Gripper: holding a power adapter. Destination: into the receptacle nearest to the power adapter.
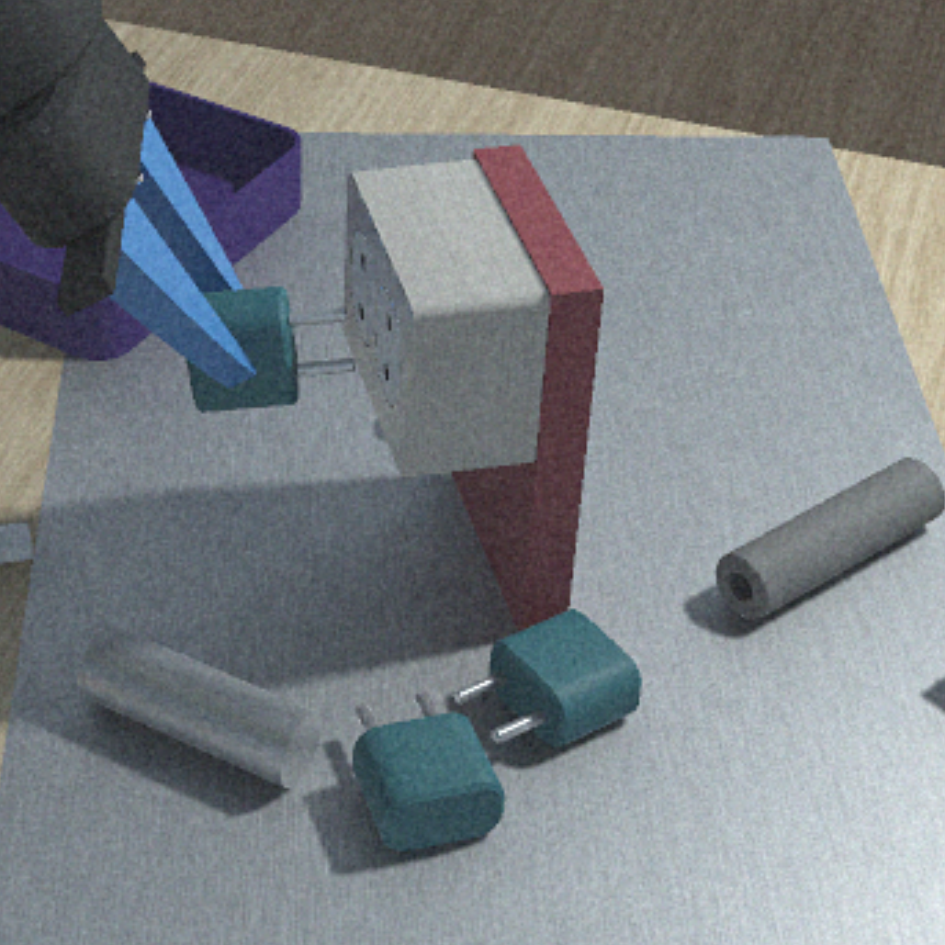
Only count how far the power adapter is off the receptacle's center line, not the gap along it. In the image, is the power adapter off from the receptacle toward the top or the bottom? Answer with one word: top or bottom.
top
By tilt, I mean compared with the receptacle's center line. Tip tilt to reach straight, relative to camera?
15° away from the camera.
